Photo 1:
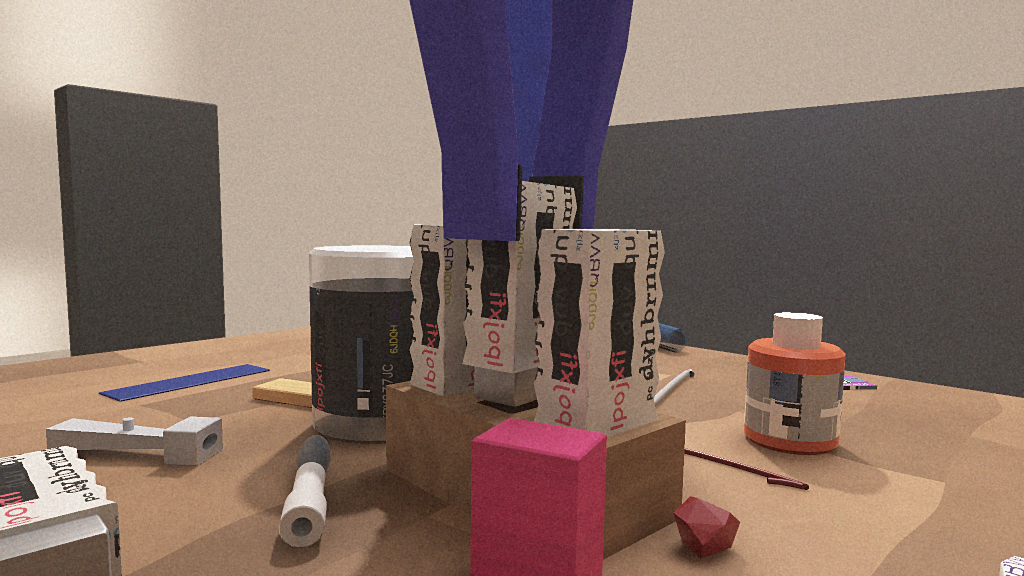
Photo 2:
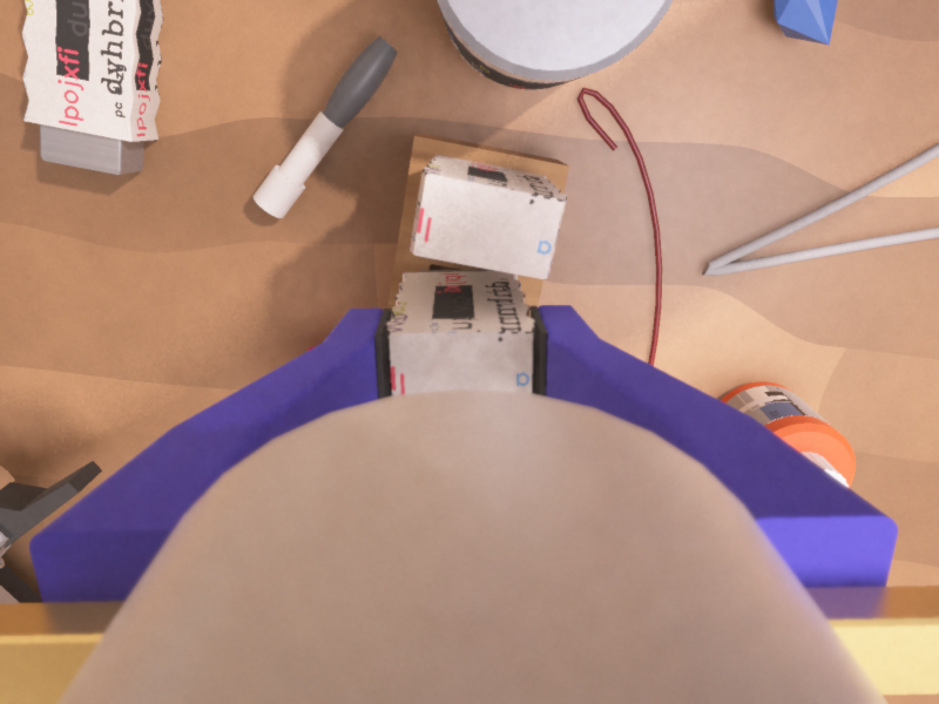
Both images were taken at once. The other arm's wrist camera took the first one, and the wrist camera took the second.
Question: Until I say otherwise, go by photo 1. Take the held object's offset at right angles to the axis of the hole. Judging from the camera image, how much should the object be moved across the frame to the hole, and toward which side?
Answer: 2.0 mm toward the right
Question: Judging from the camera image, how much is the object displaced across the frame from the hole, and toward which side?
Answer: 2.0 mm toward the left
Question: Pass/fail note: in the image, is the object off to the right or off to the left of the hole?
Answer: Off to the left
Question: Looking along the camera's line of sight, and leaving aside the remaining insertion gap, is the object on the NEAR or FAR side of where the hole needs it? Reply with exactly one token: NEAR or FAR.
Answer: NEAR
